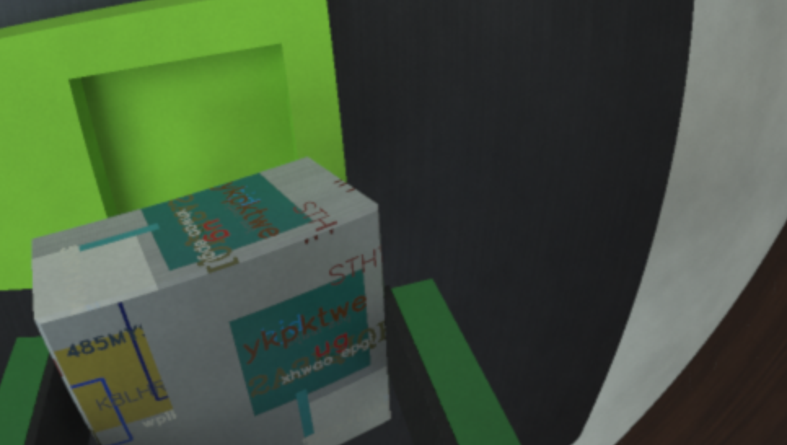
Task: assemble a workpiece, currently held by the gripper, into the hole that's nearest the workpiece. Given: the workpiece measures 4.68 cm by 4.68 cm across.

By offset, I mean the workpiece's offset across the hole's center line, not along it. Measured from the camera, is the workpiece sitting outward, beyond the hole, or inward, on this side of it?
Outward
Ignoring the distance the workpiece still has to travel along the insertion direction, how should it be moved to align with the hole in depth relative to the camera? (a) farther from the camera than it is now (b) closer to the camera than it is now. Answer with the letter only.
b
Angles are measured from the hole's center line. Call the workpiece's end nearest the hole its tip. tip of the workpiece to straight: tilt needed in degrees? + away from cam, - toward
-7°
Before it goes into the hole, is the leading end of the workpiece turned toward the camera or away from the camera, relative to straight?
away
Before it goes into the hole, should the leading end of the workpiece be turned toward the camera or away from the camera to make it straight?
toward
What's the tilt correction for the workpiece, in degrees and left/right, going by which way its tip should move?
17° right
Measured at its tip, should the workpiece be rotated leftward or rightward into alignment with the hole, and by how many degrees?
Rightward, 17°
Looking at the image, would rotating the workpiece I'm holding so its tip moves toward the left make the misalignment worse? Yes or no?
Yes
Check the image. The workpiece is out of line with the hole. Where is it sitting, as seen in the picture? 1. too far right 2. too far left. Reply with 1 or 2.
1
